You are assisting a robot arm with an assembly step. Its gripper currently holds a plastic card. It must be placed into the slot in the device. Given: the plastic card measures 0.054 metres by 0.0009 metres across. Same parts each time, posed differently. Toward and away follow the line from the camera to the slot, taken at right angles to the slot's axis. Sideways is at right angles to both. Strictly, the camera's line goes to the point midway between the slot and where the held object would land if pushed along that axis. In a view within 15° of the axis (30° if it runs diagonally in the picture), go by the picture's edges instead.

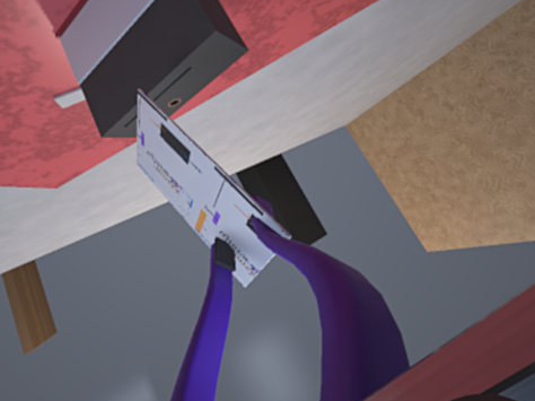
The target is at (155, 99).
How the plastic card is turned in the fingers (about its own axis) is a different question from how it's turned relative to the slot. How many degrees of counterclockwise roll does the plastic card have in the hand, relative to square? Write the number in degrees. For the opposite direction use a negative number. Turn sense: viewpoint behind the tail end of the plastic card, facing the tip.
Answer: 31

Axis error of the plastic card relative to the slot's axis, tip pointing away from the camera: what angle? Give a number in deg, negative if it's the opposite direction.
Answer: 11

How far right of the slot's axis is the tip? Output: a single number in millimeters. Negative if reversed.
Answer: -15.0

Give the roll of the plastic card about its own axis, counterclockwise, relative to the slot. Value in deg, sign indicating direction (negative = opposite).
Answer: 31

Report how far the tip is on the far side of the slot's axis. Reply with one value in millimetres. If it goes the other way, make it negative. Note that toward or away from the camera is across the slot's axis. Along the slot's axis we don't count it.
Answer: -6.9
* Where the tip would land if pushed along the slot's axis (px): (126, 105)

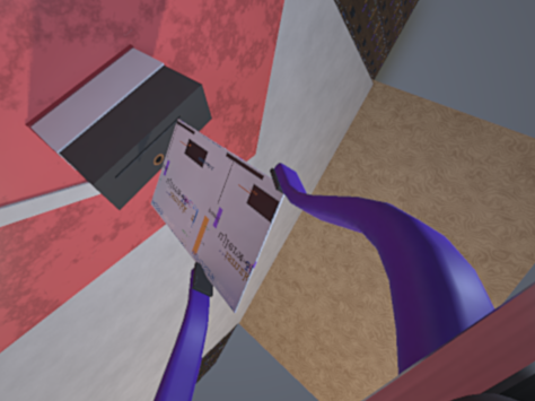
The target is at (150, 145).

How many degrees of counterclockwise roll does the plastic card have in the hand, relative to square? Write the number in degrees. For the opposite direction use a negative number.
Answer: 6

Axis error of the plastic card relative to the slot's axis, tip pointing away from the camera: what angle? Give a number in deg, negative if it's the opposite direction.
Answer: 20

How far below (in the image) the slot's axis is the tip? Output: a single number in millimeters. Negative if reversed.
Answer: 3.2

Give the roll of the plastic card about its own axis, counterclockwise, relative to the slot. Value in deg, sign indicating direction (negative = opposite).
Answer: 40
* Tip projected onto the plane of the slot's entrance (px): (147, 150)

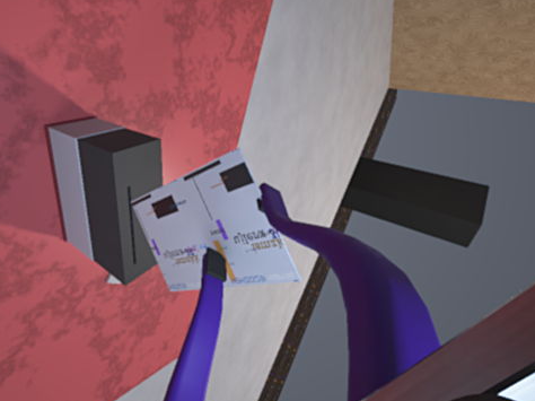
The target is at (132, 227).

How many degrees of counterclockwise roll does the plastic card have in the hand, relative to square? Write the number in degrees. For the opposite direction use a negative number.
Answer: 30

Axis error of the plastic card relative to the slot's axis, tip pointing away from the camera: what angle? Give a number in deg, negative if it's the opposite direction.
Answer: 28

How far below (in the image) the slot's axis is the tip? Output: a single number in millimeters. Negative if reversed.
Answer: 3.4

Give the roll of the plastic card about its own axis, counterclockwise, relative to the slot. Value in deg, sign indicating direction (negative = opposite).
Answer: -1

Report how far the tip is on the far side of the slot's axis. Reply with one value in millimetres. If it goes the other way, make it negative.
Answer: -3.0
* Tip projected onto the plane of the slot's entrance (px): (126, 230)

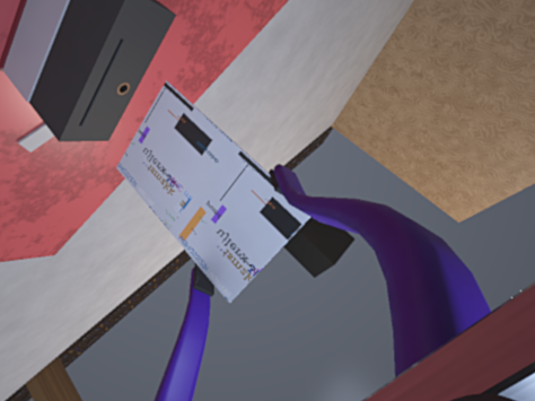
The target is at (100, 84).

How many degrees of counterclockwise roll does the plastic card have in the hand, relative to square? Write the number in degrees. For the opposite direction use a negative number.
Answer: 0

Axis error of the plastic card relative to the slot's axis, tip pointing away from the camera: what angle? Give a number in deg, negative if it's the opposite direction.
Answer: 0

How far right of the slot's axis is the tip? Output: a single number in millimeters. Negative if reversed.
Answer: 0.0

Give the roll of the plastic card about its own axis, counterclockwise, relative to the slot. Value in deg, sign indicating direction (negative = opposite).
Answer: 0

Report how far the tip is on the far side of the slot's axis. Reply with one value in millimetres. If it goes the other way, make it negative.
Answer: 0.0
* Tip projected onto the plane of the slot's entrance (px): (100, 84)

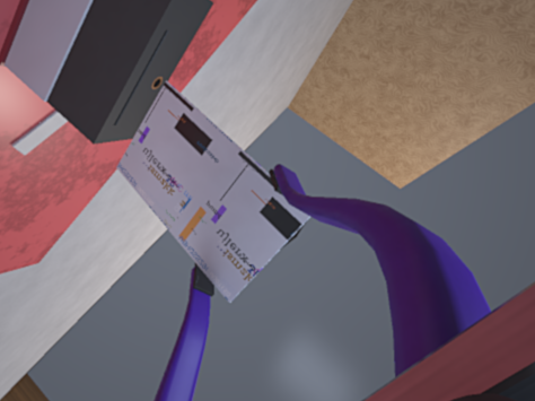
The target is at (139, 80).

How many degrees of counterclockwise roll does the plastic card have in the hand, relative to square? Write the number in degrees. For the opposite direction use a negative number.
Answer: 0

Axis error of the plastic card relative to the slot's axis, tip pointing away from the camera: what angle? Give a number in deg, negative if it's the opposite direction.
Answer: 9

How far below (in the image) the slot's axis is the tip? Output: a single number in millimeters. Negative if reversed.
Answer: 17.8

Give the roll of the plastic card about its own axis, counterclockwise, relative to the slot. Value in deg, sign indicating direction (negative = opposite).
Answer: 3
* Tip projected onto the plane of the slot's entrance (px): (119, 109)

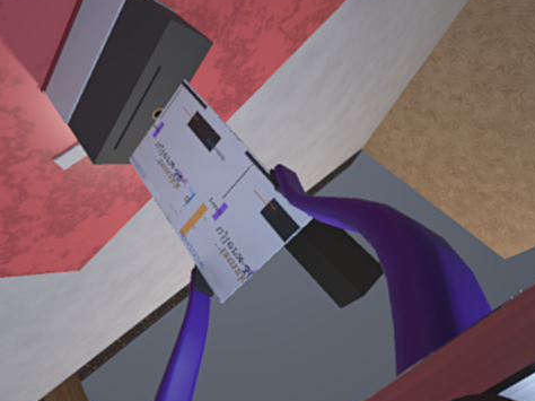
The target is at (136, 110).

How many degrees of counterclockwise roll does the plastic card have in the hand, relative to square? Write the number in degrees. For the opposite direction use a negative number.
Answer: -2

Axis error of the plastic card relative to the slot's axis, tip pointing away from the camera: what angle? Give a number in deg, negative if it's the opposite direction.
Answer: 0

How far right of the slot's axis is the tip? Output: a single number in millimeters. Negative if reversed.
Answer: 3.6

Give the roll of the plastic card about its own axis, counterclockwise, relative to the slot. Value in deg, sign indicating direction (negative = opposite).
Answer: -2

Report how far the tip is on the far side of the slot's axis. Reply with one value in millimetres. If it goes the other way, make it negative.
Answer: -2.2
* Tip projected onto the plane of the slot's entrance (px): (139, 103)

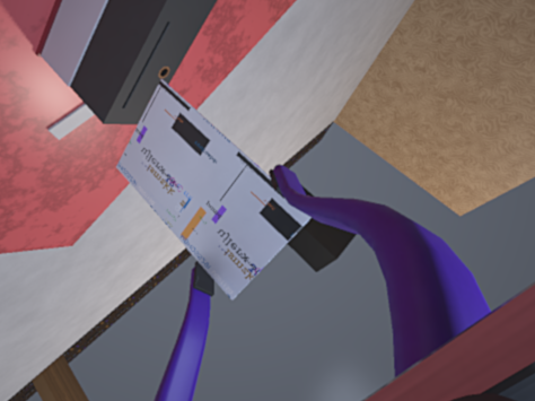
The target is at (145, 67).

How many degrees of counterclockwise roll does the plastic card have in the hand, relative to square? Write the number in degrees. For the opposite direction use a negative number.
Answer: 4

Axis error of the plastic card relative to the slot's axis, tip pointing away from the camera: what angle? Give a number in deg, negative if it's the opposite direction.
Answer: -1

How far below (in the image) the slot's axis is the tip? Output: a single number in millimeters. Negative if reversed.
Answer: 24.5

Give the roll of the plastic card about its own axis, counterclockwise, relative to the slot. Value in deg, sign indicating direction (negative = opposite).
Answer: 4

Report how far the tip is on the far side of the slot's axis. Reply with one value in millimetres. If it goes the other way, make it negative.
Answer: -8.3
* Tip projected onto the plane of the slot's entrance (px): (104, 92)

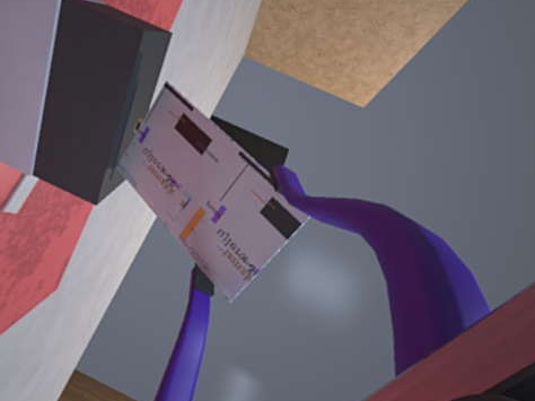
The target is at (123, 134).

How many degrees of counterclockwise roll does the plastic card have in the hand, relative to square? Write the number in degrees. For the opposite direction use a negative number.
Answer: 0

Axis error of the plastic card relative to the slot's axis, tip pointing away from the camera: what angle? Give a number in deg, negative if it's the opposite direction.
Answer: 18

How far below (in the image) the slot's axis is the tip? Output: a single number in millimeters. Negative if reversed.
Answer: -6.8

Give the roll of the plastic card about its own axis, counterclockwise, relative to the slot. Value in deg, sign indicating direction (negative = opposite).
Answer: -5

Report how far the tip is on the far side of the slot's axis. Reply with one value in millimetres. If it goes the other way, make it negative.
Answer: 1.2
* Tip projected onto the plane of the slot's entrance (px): (130, 122)
